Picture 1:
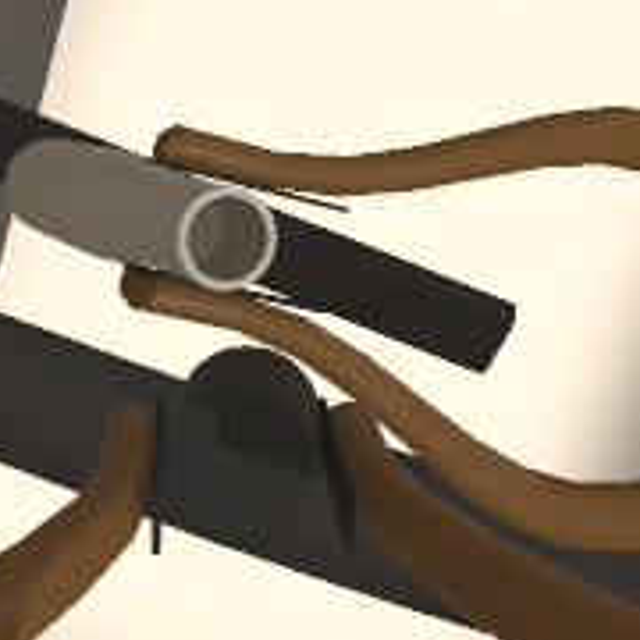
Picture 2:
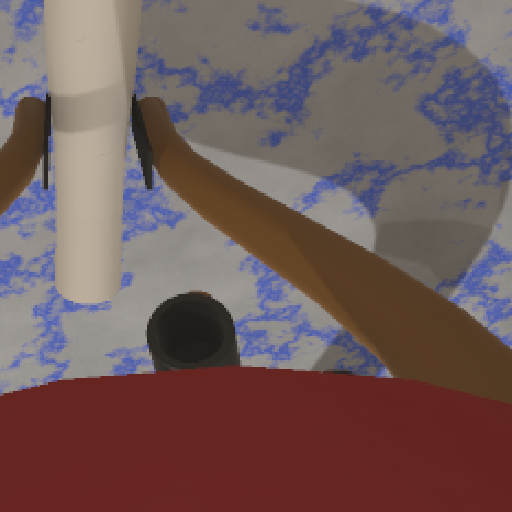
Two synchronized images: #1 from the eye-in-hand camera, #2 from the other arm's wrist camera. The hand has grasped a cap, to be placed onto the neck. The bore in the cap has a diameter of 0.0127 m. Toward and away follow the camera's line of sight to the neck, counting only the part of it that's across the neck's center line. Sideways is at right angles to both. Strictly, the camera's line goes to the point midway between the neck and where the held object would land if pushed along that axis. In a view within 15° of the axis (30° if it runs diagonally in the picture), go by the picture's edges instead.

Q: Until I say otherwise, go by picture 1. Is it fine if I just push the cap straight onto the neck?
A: Not yet. Swing the cap's rear end 16 degrees up in the image and 18 degrees farther from the camera, pivoting on its leading end. Move the cap 17.2 mm up in the image and 9.1 mm closer to the camera. Then slide it straight on.
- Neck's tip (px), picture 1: [228, 239]
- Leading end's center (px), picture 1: [248, 413]
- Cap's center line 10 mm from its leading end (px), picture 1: [243, 444]
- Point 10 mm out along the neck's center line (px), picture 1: [257, 247]
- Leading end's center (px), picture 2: [190, 330]
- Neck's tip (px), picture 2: [87, 285]
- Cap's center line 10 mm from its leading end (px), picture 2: [196, 361]
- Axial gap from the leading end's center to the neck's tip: 5.6 mm
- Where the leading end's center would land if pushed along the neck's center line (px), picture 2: [191, 303]
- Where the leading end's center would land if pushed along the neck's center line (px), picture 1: [232, 403]
